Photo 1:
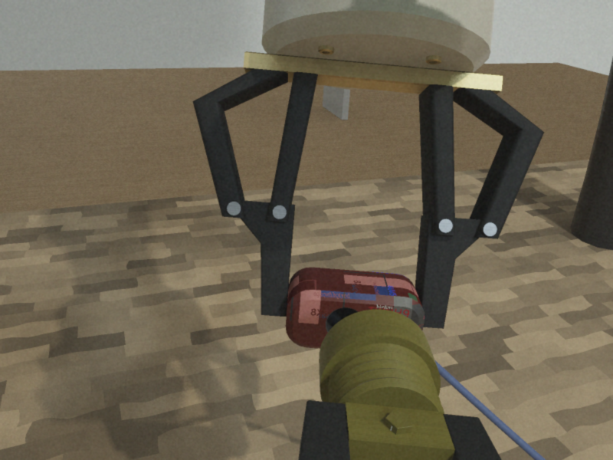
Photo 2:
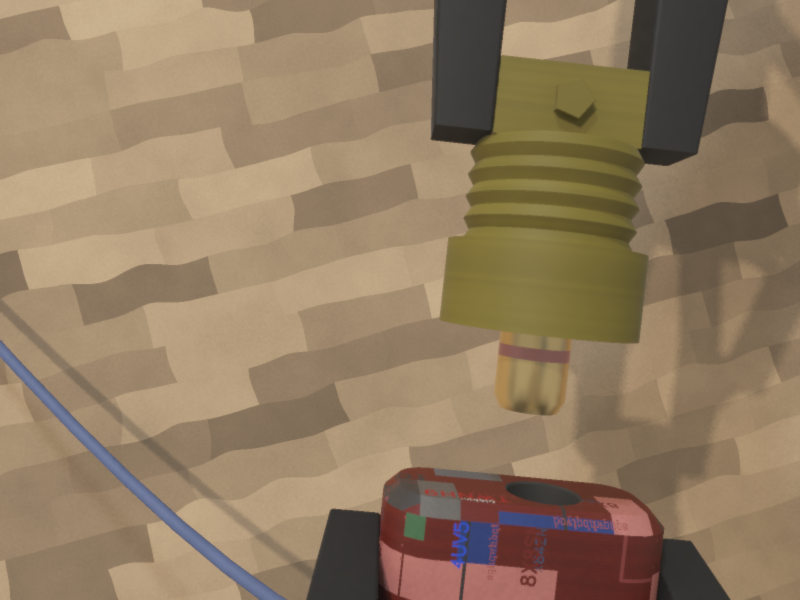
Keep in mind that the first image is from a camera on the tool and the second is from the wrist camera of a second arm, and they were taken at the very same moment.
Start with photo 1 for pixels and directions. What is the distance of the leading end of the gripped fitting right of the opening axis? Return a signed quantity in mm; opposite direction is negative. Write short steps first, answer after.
Leading end at [369, 333], opening at [344, 324]
Gap along the axis ≈ 14.6 mm
Pushed straight in, it lands at [364, 308]
Its miss has a component of 22.0 px right
Scale that way ≈ 3.1 px/mm
Offset = 22.0 / 3.1 = 7.1 mm
So: +7.1

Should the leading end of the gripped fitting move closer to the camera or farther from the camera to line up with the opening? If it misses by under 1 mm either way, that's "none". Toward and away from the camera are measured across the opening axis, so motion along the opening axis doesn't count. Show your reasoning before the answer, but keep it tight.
Photo 1: leading end at [369, 333], opening at [344, 324]
Photo 2: leading end at [527, 409], opening at [542, 492]
Let g be the gap along the axis, d the offset away from photo 1's camera, and s the offset to the right in photo 1
s ≈ 7.1 mm
In photo 1 it looks 3.4 mm out along the axis: 0.52 g + 0.85 d - 0.03 s = 3.4
In photo 2 it looks 12.1 mm out along the axis: 0.97 g + 0.23 d - 0.13 s = 12.1
Solving: g = 14.5 mm, d = -4.6 mm
So: farther

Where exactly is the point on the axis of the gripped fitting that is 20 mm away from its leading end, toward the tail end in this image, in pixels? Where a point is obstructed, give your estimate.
[377, 375]

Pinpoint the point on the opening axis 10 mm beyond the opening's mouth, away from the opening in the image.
[346, 341]

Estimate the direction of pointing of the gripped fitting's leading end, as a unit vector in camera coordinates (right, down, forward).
[0.00, -0.36, 0.93]

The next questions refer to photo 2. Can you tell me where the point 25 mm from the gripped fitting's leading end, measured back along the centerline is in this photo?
[545, 249]

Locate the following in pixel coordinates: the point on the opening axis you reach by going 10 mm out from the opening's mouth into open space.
[549, 432]

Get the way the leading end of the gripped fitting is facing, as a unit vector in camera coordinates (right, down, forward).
[-0.11, 0.99, 0.02]

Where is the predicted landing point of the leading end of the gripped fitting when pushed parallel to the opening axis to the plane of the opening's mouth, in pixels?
[517, 501]

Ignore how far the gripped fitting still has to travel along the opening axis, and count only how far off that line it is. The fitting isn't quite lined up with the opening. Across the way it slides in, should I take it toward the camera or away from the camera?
away

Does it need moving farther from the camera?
Yes.
